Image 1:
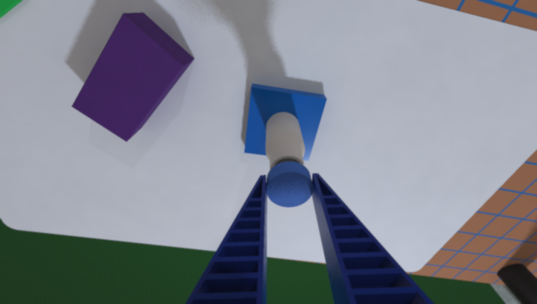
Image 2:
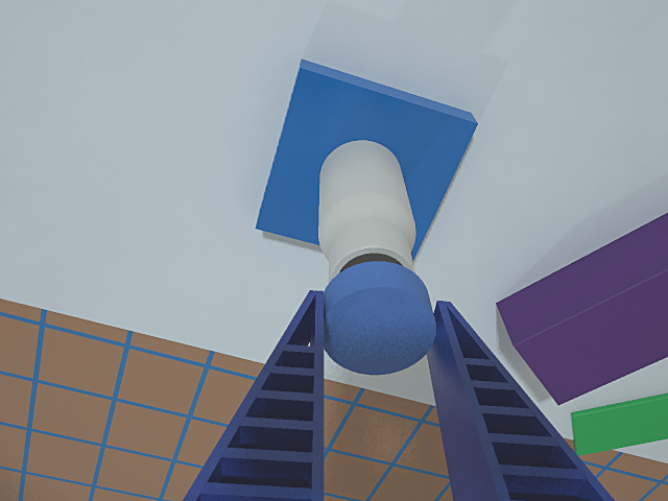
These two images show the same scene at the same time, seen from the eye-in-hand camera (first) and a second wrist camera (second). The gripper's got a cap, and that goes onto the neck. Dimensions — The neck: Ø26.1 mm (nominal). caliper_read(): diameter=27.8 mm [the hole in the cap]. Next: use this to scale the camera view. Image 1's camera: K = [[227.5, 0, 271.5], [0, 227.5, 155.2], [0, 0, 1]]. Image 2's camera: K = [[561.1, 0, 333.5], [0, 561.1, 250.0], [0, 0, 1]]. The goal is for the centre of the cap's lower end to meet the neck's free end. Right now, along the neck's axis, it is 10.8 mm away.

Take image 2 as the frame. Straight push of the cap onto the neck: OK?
Yes. It's lined up and straight, so push it straight on.
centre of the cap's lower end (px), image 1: (288, 179)
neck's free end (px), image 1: (287, 170)
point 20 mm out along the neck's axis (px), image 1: (289, 187)
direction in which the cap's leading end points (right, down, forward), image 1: [-0.01, -0.55, 0.84]
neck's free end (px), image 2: (372, 282)
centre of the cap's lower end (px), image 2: (375, 305)
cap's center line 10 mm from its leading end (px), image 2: (377, 328)
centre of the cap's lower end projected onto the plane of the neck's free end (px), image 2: (372, 282)
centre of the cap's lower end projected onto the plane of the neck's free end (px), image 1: (287, 170)
